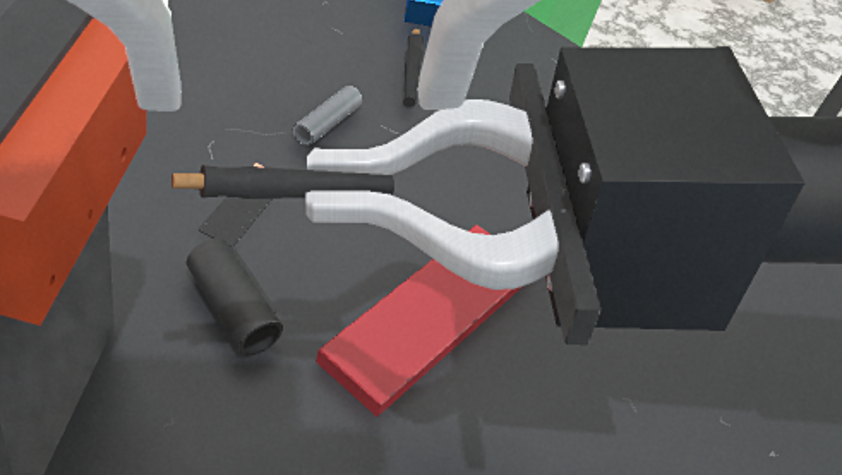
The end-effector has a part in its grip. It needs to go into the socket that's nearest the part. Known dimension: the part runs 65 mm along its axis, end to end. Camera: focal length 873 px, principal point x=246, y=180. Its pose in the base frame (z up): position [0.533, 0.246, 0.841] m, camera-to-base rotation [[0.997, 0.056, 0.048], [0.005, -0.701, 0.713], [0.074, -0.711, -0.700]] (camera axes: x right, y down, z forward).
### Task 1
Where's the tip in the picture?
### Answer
x=172, y=180
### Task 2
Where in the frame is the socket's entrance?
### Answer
x=123, y=155
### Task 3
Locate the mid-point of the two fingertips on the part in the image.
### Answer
x=306, y=184
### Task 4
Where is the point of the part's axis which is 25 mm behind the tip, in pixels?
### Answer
x=259, y=182
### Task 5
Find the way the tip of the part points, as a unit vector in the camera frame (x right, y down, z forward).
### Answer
[-0.96, -0.02, -0.26]
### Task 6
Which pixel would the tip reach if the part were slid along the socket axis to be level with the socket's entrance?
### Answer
x=119, y=167
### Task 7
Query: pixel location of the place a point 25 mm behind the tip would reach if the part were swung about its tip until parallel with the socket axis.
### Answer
x=259, y=202
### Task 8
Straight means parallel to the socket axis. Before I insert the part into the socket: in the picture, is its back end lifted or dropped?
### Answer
Lifted
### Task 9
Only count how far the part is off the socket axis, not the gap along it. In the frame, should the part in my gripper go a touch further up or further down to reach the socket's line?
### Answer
up
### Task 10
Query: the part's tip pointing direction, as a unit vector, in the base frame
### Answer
[-0.98, -0.18, 0.13]
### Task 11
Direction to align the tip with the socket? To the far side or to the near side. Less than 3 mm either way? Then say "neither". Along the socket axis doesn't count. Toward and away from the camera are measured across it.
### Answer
neither
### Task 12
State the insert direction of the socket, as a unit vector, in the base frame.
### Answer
[-0.97, 0.26, 0.00]
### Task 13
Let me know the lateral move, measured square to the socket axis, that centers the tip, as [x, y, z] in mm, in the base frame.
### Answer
[0.9, 3.2, 1.7]
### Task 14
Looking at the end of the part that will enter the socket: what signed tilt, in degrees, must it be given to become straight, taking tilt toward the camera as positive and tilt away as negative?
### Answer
-23.5°
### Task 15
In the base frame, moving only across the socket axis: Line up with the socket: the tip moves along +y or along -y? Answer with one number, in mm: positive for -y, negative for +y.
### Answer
-3.2
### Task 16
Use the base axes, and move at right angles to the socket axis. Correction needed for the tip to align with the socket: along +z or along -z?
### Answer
+z
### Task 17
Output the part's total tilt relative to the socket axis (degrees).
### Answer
26.4°
